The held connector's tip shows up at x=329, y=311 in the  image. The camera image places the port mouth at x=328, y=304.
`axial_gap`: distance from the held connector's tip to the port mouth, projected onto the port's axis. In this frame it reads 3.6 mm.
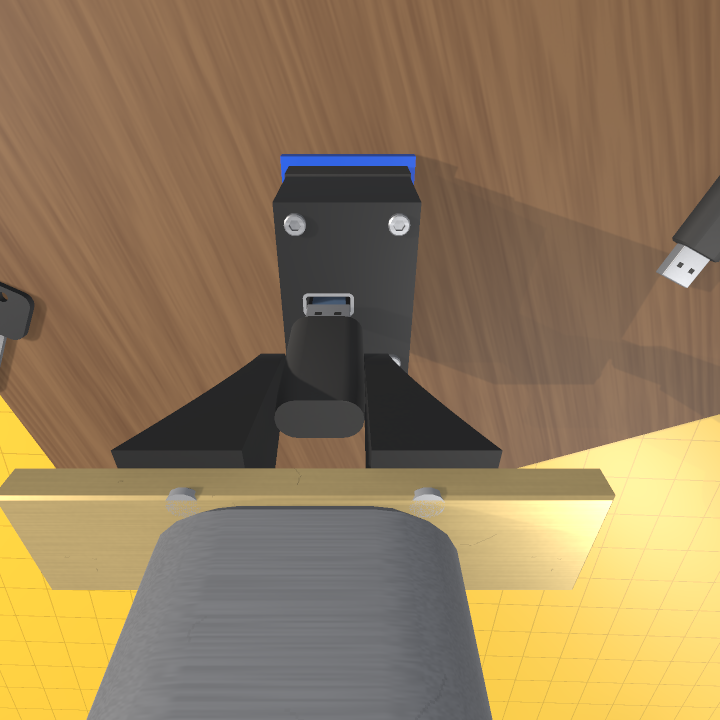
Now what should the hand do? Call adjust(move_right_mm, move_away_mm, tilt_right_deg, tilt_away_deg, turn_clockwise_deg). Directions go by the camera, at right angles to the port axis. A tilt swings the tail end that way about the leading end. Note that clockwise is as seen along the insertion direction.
adjust(-0.3, -0.2, 0, 0, 0)

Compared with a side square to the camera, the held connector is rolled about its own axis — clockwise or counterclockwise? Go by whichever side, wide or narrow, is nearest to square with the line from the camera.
Counterclockwise
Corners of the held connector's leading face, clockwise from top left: x=307, y=304, x=350, y=304, x=350, y=318, x=308, y=318
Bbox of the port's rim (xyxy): [306, 296, 350, 313]
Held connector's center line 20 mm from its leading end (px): x=325, y=348
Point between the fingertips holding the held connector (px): x=324, y=361
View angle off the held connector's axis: 28°
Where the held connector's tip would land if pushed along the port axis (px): x=329, y=305
